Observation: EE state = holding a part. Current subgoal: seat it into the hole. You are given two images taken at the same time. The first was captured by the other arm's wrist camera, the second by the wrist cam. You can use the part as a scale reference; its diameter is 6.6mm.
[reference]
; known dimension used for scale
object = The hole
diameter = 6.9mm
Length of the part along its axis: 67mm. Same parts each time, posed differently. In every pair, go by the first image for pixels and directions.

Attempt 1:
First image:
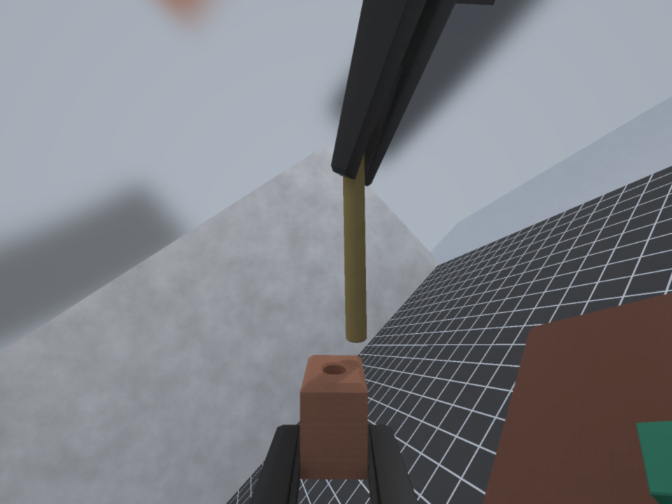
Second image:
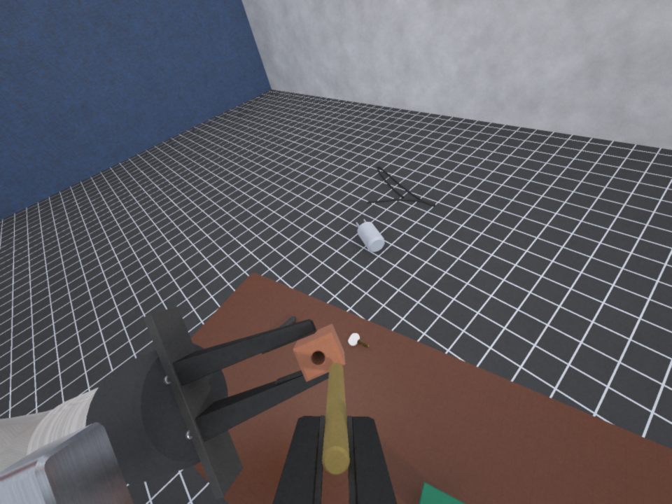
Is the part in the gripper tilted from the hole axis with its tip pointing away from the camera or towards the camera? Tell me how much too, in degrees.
0°
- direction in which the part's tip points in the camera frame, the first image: [0.02, 1.00, 0.04]
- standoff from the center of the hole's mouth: 5.9 mm

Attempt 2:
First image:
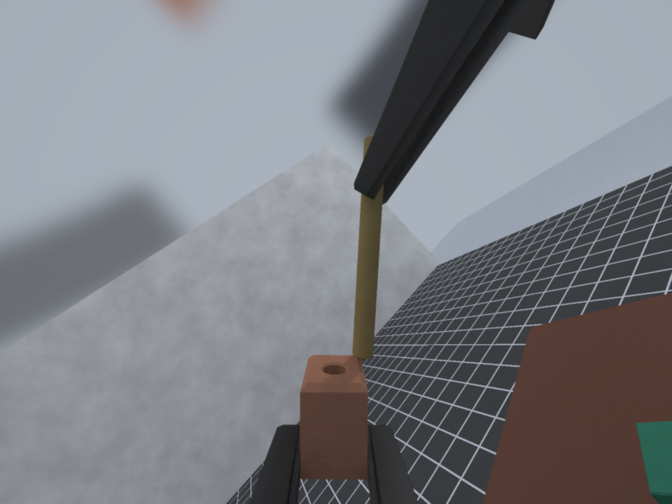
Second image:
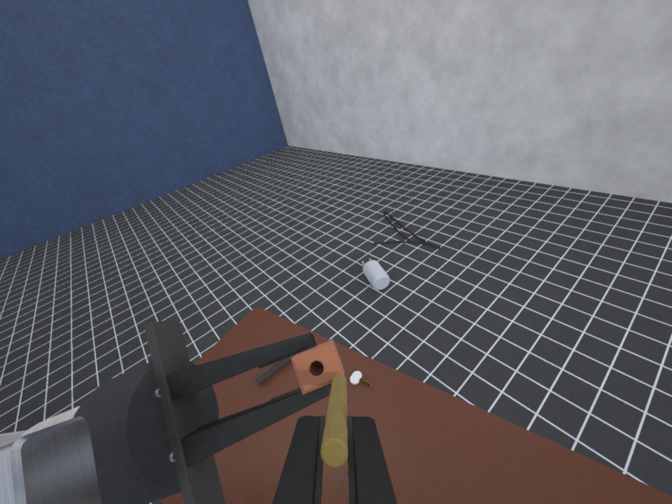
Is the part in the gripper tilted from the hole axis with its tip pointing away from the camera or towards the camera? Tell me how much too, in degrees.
away, 2°
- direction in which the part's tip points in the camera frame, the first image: [-0.05, 1.00, 0.08]
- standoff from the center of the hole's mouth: 0.3 mm
